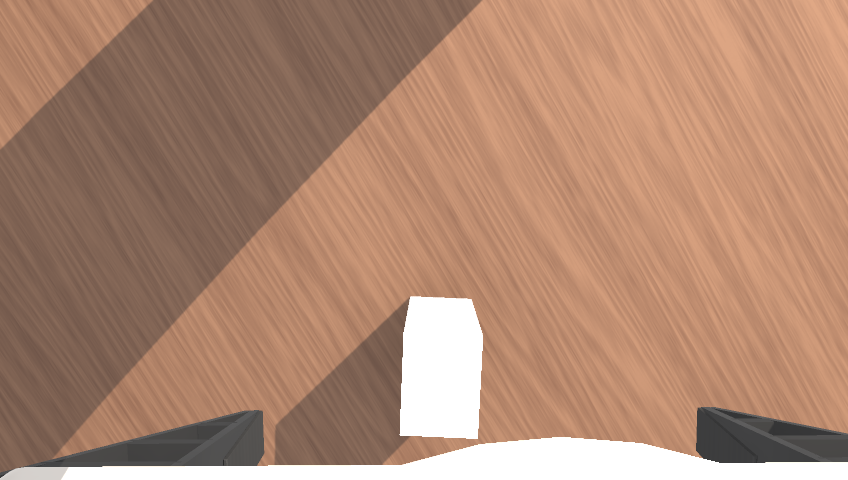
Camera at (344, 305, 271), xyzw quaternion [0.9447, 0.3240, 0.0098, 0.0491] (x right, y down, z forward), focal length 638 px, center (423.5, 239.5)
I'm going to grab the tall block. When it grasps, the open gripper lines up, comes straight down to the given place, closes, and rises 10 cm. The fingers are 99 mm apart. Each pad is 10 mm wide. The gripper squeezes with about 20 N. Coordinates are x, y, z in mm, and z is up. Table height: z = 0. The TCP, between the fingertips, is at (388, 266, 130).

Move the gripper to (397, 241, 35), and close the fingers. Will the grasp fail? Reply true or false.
false

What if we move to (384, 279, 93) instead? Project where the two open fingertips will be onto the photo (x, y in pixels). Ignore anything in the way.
(313, 337) and (661, 334)

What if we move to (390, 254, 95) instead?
(277, 420) and (624, 418)
